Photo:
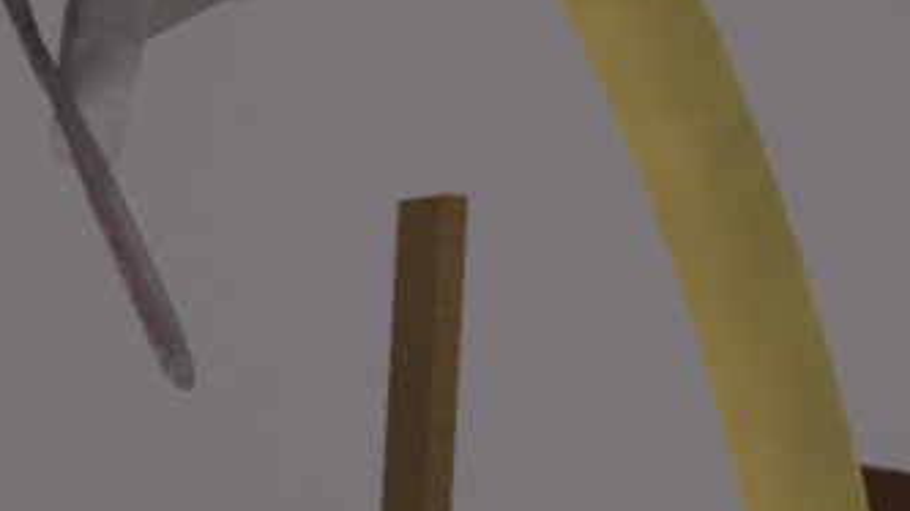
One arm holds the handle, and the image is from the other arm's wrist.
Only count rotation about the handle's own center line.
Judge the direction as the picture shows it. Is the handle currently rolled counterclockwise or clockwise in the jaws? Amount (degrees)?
24.2° counterclockwise

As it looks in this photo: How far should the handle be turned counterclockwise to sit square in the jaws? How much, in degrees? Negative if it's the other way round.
-24.2
